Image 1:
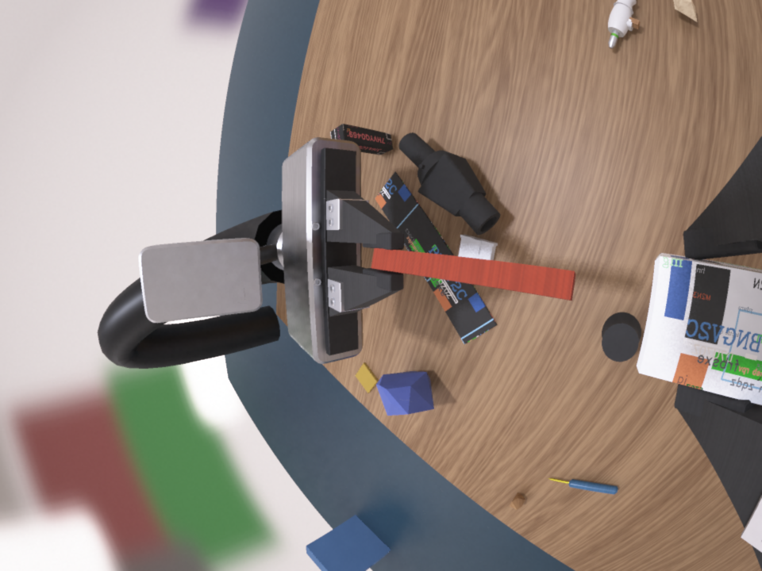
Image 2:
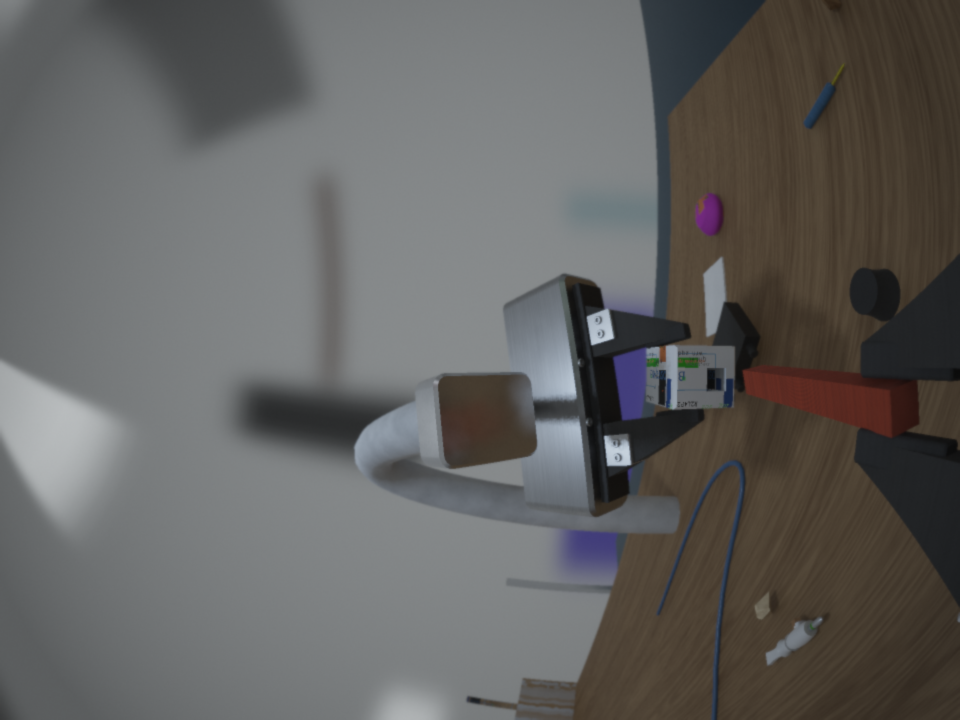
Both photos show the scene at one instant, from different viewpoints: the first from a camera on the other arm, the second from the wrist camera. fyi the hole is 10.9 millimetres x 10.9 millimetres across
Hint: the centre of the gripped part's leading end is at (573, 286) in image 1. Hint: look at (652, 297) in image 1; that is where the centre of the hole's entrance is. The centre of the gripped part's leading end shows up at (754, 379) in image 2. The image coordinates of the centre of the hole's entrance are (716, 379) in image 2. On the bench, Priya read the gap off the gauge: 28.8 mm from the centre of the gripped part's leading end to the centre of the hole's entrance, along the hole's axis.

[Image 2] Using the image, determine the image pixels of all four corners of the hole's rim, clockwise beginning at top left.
(707, 367), (726, 367), (725, 391), (706, 391)
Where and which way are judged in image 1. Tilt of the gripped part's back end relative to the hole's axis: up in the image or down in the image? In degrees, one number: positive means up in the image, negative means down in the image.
0
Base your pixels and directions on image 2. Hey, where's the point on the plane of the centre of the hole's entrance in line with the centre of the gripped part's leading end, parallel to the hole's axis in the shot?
(720, 376)
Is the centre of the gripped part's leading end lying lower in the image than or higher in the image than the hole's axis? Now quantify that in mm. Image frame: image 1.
Lower, 1 mm
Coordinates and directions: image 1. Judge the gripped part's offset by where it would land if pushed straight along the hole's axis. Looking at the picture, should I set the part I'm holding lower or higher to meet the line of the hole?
higher
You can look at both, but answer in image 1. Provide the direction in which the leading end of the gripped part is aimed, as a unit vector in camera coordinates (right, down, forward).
[0.75, 0.15, -0.64]
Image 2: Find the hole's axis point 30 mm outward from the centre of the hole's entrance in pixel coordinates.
(751, 382)
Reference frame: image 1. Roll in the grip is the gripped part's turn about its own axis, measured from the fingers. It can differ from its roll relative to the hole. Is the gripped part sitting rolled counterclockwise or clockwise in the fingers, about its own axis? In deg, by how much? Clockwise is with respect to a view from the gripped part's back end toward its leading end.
Counterclockwise, 13 degrees
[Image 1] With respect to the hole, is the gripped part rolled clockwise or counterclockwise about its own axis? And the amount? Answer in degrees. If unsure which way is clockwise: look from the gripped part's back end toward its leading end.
Counterclockwise, 13 degrees
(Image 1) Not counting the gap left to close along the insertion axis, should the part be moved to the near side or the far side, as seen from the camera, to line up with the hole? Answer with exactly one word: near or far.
near
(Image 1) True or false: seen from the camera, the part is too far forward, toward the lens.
False
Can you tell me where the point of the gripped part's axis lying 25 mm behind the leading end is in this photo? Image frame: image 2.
(781, 384)
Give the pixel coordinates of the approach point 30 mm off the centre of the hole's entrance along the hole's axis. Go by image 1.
(568, 283)
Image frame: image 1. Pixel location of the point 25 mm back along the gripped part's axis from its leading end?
(507, 276)
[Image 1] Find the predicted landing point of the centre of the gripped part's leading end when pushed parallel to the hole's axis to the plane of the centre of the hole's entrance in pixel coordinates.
(651, 300)
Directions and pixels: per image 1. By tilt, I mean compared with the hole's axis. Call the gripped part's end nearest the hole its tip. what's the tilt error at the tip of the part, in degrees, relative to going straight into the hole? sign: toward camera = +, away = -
-12°
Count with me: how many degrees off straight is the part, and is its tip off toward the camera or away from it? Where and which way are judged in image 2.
12 degrees, away from the camera.
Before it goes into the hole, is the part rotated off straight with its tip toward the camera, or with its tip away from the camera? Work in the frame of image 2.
It's rotated with its tip away from the camera.
